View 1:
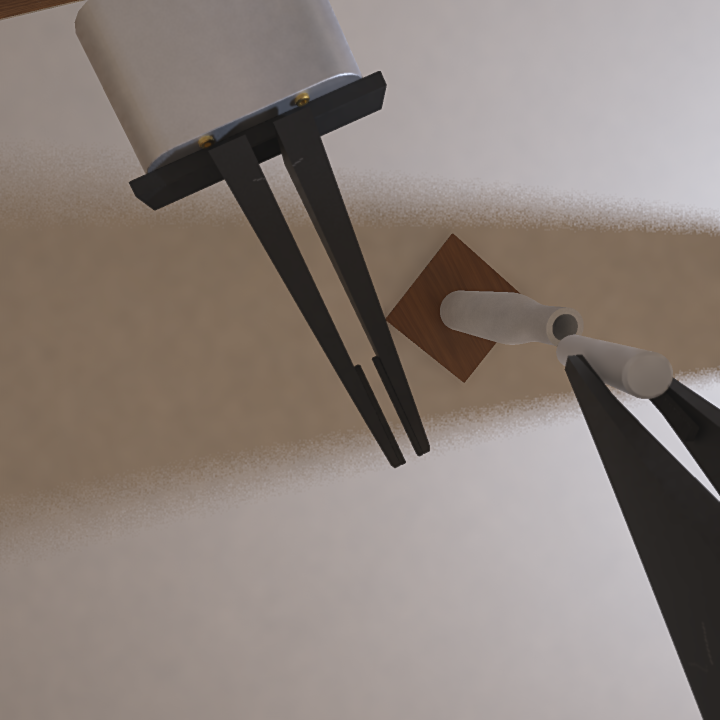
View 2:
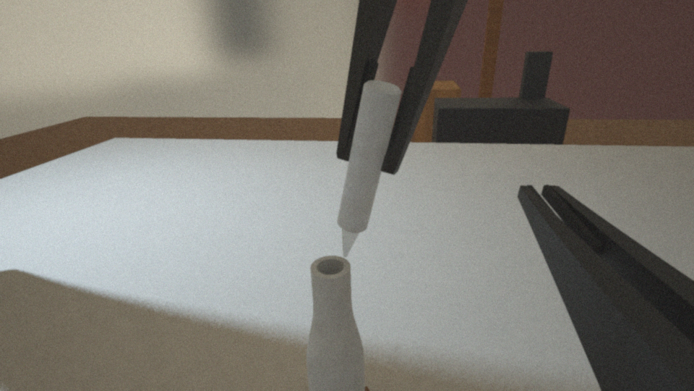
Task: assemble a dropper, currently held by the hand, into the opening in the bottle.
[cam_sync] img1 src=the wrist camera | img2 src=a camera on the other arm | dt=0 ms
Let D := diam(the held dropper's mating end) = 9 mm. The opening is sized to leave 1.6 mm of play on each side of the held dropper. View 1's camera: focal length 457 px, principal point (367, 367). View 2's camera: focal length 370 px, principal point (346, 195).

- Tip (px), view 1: (558, 346)
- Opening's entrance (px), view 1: (565, 327)
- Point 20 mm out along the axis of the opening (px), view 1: (593, 332)
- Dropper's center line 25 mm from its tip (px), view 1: (579, 353)
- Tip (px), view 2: (344, 256)
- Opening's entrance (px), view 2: (330, 266)
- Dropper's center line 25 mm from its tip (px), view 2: (355, 211)
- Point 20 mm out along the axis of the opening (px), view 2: (328, 226)
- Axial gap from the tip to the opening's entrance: 1.5 mm
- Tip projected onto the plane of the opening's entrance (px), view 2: (345, 258)
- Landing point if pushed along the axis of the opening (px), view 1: (557, 346)
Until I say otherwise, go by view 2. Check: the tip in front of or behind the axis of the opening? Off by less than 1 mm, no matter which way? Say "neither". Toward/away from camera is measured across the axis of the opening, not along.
Behind
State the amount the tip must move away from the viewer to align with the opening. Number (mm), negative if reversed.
-5.7
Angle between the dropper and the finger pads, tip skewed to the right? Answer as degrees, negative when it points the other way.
-4
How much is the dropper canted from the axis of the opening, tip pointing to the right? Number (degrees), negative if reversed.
-11
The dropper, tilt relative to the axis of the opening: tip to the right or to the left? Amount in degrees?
11° left
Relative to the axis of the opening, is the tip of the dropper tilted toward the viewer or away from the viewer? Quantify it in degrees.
8° away
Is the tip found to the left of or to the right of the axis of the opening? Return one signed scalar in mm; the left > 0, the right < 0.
-6.7
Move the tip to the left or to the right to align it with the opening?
Left
